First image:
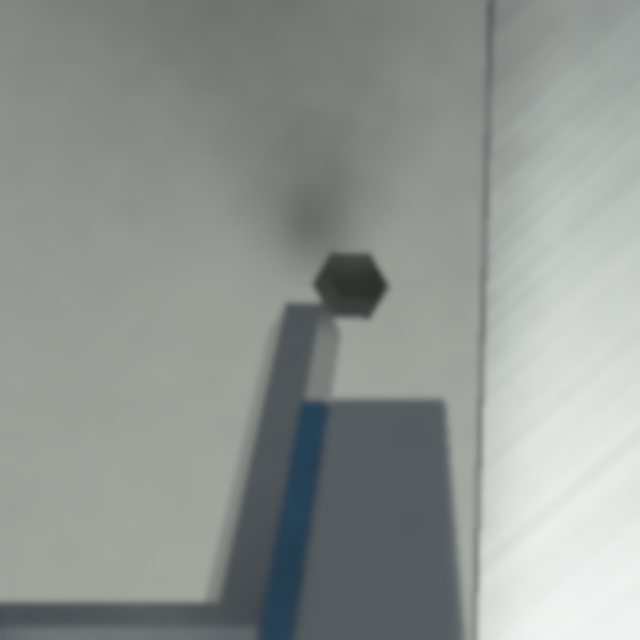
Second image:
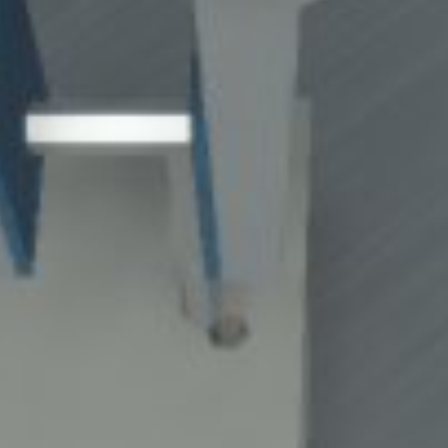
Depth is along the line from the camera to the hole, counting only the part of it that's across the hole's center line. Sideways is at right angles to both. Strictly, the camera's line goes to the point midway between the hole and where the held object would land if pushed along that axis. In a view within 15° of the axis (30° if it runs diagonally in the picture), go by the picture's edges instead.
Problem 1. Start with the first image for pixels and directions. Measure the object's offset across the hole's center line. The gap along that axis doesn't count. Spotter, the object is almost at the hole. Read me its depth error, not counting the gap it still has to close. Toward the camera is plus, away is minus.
-2 mm
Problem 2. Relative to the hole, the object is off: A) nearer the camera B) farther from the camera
B
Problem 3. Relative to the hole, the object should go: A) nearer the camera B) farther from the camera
A
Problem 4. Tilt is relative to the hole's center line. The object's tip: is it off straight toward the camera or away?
Toward, by 4.6°.
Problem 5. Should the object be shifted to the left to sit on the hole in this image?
No
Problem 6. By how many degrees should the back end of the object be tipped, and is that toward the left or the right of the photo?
4.6°, toward the left.
